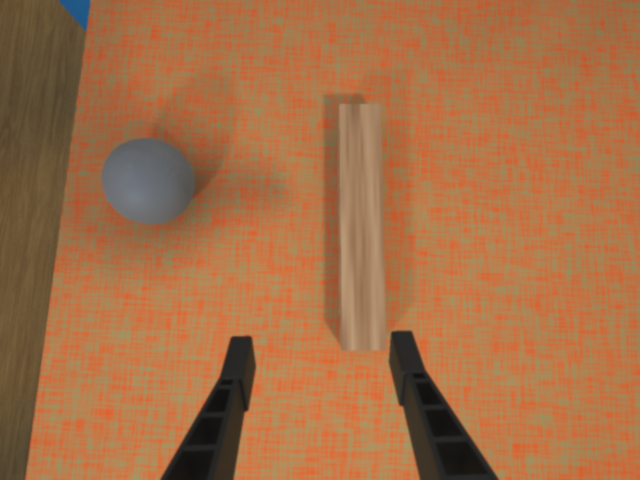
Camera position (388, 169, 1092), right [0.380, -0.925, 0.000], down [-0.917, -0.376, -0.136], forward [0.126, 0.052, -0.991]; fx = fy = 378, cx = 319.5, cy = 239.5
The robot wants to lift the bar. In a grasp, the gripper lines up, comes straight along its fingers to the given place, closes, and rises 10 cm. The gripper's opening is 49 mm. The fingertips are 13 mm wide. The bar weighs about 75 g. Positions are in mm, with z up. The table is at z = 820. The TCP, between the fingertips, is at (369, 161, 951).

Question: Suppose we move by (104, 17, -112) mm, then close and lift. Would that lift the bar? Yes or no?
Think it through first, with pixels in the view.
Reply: Open fingertips: (320, 174) and (390, 172)
Their height above the table: 18 mm
Way in: clear.
The fingers overlap it by 15 mm from their tips.
Width at the pads: 27 mm
Once gripped, the pads press on it head-on.
Weight: about 75 g
Center of mass: (359, 225)
The pads can hold that.
Answer: Yes
